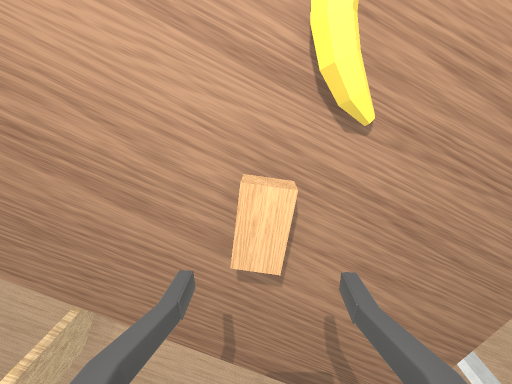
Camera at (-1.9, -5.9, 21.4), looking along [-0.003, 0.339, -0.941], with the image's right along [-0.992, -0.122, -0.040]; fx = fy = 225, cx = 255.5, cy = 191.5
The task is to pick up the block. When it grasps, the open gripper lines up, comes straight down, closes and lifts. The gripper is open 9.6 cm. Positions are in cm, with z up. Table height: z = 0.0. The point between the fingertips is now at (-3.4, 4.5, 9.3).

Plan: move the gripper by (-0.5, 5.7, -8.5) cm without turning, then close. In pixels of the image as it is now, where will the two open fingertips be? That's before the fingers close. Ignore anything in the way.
(220, 266) and (307, 267)

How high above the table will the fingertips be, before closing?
0.8 cm

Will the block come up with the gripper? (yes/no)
no

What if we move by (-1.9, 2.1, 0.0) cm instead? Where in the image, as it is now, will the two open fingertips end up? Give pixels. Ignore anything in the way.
(220, 307) and (359, 309)

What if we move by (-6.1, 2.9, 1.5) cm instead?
(279, 342) and (431, 346)

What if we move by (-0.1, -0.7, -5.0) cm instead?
(213, 233) and (325, 233)

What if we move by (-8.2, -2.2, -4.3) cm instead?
(310, 232) and (432, 233)
